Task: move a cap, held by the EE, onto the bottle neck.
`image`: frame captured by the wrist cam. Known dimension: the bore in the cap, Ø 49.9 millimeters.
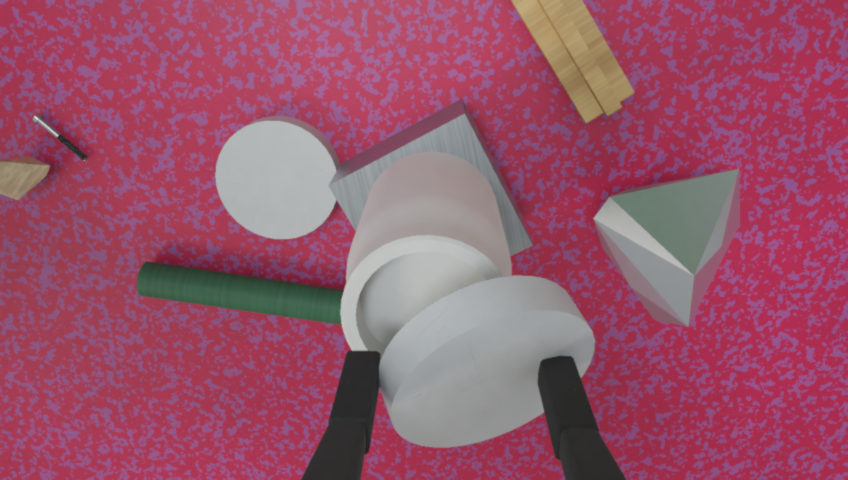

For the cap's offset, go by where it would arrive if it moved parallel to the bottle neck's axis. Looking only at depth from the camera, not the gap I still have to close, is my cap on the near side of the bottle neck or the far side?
It's on the far side.
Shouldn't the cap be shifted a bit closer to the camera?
Yes
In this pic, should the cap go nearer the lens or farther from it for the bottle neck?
Nearer
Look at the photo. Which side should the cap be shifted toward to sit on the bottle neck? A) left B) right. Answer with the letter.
A
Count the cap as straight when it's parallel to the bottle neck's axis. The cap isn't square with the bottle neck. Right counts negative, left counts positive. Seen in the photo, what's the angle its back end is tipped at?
-19.2°
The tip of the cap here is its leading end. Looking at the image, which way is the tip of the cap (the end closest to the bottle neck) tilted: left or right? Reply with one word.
left
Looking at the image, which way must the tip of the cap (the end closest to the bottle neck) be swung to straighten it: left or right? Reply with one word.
right
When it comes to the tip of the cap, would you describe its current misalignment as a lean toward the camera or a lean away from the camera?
Toward
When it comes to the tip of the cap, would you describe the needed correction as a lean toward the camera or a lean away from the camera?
Away
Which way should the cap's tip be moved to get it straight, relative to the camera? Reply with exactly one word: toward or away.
away
